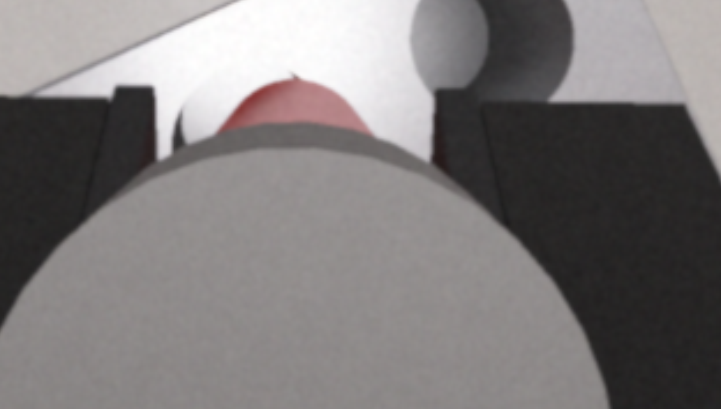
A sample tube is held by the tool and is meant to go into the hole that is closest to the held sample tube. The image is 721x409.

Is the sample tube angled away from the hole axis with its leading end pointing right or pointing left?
right
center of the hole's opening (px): x=255, y=146
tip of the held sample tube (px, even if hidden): x=294, y=151
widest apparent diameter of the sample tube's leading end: 134 px
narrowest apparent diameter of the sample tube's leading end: 132 px
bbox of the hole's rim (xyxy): [170, 62, 339, 231]
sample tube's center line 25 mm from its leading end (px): x=294, y=177
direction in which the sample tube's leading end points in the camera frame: [0.01, 0.05, 1.00]
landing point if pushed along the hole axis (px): x=294, y=151
